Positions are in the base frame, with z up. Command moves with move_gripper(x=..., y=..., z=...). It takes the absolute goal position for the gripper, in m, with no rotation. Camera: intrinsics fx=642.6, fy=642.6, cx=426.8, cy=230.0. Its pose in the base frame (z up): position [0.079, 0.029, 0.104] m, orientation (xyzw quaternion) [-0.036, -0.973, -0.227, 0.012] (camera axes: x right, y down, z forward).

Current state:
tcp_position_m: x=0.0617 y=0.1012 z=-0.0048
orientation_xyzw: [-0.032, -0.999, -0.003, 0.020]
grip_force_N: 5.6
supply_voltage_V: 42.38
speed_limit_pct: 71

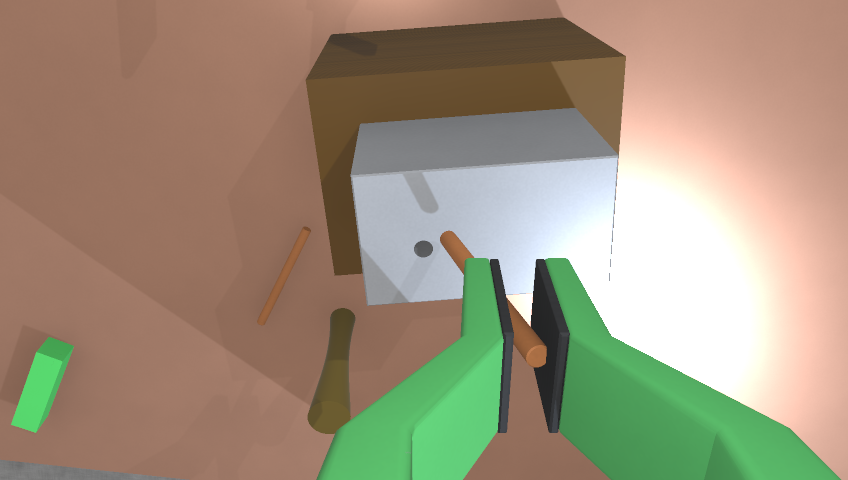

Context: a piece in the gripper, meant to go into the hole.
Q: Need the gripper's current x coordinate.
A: 0.0617 m
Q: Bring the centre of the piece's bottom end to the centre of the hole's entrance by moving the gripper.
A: move_gripper(x=0.0684, y=0.1073, z=-0.0113)
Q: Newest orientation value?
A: [-0.032, -0.999, -0.003, 0.020]
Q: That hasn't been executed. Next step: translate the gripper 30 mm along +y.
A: move_gripper(x=0.0617, y=0.1312, z=-0.0048)
